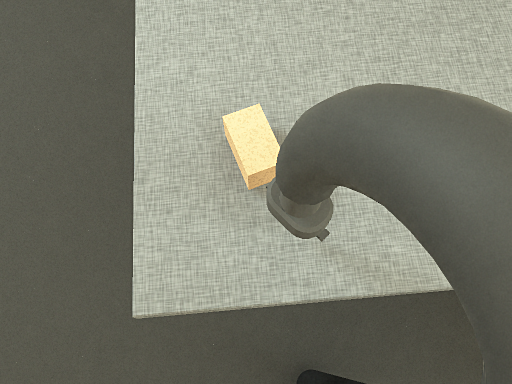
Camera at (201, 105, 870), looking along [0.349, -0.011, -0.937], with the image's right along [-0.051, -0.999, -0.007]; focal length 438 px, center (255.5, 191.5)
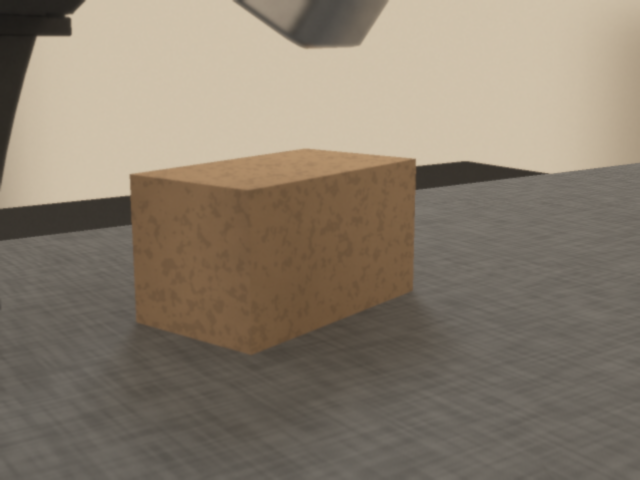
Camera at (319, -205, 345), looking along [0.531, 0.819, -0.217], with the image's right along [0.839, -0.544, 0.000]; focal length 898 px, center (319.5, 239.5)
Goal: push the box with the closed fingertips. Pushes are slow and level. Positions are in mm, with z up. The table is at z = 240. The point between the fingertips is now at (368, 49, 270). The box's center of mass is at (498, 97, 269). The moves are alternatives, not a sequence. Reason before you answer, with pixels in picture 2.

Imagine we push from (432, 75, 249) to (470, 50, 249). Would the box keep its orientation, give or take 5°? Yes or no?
Center of mass: (282, 236)
Path: (151, 325) to (282, 326)
Looking along the push, its line passes 55 mm right of the center of mass.
Pushing on the right turns it counterclockwise.
Answer: No

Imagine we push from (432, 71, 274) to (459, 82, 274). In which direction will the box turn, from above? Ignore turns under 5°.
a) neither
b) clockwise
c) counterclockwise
Center of mass: (282, 236)
Path: (153, 256) to (212, 241)
The line of the push goes through the center of mass.
That leaves almost no lever to turn it.
Answer: a

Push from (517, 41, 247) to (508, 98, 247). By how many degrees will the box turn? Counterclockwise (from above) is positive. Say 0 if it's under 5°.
Center of mass: (282, 236)
Path: (406, 317) to (302, 285)
Looking along the push, its line passes 10 mm right of the center of mass.
Pushing on the right turns it counterclockwise.
Answer: 22
